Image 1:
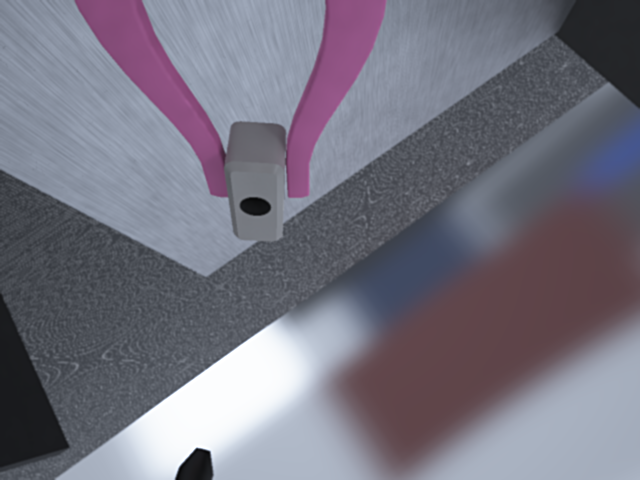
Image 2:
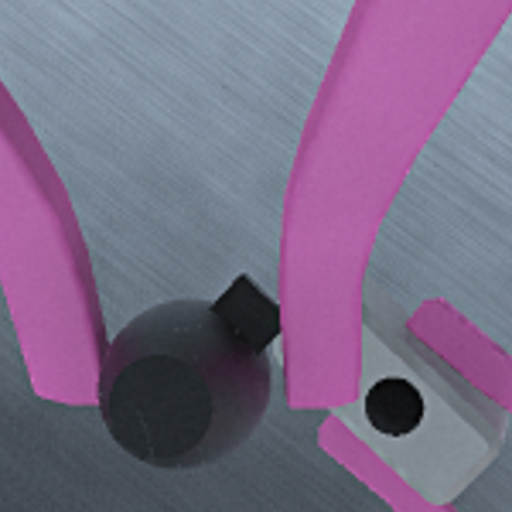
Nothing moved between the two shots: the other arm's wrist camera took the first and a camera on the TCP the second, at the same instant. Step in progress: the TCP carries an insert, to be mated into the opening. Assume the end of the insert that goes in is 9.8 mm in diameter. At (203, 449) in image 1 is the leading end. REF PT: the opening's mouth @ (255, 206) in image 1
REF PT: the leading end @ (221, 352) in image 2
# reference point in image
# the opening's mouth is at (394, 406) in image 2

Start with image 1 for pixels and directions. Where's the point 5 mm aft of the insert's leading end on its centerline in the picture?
(197, 468)

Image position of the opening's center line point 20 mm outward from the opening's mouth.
(250, 260)

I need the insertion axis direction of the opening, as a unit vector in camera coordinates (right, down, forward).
[-0.01, -0.84, 0.54]

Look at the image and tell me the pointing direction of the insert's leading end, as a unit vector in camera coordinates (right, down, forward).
[0.19, -0.79, 0.58]

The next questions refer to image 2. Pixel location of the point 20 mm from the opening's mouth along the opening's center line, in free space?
(374, 438)

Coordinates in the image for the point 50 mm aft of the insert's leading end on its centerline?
(162, 405)

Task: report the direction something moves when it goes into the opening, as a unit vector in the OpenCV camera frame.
[0.12, -0.36, 0.93]

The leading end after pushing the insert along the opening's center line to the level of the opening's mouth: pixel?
(332, 265)

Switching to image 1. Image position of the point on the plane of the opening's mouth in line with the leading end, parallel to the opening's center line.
(229, 243)

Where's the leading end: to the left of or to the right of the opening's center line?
left

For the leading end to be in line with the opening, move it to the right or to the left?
right

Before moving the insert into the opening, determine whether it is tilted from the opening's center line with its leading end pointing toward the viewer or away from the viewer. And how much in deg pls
away, 1°

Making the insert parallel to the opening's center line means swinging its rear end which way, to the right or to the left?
right

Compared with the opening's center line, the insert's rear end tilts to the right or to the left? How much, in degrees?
left, 12°

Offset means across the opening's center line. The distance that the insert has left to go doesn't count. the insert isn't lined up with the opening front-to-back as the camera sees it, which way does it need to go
forward, toward the camera

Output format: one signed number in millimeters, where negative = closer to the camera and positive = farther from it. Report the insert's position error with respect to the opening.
24.5

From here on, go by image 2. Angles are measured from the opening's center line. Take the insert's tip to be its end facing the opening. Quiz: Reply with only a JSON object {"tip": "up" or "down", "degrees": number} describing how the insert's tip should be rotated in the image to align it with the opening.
{"tip": "up", "degrees": 7}
